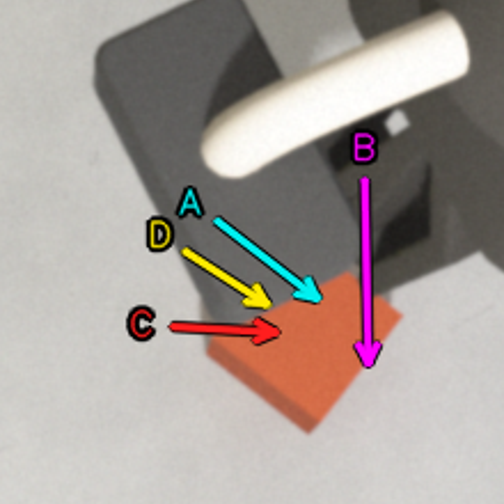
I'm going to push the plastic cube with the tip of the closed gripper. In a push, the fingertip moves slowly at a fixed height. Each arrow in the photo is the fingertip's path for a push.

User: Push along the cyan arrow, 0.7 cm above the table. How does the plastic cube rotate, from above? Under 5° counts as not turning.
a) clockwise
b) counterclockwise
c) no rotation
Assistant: a
